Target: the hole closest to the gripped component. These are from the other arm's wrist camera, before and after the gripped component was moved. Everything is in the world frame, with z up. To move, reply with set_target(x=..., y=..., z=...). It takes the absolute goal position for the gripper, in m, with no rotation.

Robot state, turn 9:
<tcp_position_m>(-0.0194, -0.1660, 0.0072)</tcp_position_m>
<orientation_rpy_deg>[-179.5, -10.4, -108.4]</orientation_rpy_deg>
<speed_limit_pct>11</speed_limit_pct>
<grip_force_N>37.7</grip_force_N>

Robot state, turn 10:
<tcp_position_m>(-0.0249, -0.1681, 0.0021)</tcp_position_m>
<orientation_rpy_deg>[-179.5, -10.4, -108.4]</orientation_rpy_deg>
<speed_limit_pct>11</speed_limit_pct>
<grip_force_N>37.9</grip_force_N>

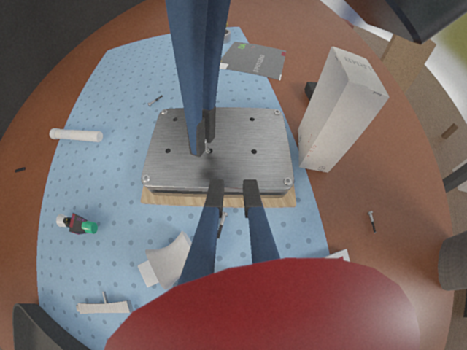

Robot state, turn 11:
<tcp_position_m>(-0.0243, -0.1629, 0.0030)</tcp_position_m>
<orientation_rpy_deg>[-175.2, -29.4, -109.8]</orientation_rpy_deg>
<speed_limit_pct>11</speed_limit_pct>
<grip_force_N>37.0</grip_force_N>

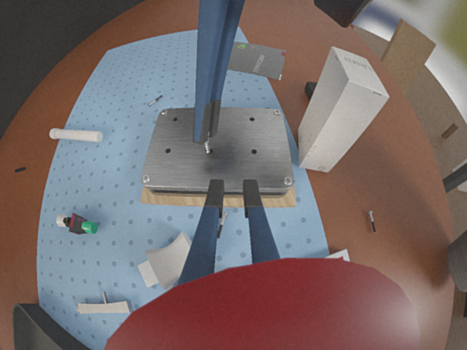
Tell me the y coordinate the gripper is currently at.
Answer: -0.1629

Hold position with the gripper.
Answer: set_target(x=-0.0243, y=-0.1629, z=0.0030)

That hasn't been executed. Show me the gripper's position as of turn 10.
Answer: (-0.0249, -0.1681, 0.0021)
